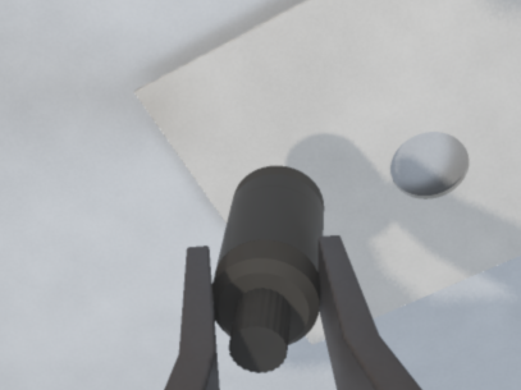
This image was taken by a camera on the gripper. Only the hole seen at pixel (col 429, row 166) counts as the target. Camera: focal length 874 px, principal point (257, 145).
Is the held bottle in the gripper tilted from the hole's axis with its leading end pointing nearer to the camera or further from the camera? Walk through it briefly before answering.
Leading end at (278, 202)
50 mm back along its center line: (260, 332)
If it were straight, that would be at (289, 344)
The difference has a component of 16.9 px nearer to the camera
At about 4.03 px/mm, that's 16.9 / 4.03 = 4.2 mm
Its rear end leans asin(4.2 / 50) = 5° that way, so its leading end points further from the camera
=> further
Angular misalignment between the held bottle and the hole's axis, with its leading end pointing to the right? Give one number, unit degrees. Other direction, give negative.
5
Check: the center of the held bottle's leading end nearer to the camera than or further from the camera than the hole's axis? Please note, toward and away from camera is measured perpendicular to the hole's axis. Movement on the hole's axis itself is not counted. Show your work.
Leading end at (278, 202), hole at (429, 166)
Gap along the axis ≈ 44.5 mm
Pushed straight in, it lands at (272, 117)
Its miss has a component of 83.1 px nearer to the camera
Scale that way ≈ 2.97 px/mm
Offset = 83.1 / 2.97 = 28.0 mm
=> nearer
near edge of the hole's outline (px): (423, 132)
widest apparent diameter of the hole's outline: 80 px
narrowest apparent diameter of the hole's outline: 66 px
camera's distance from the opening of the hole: 26.4 cm
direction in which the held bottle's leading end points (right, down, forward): [0.09, -0.44, 0.89]
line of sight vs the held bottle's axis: 30°
